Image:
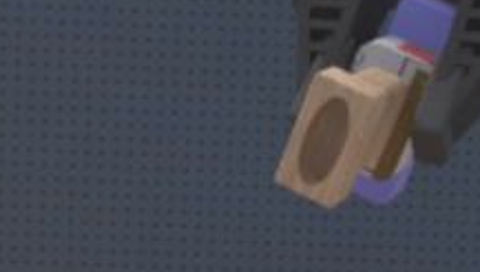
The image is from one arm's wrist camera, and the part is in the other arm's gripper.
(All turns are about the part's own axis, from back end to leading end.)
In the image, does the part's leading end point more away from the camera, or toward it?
toward
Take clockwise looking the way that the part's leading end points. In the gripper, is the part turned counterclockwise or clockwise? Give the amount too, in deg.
counterclockwise, 19°
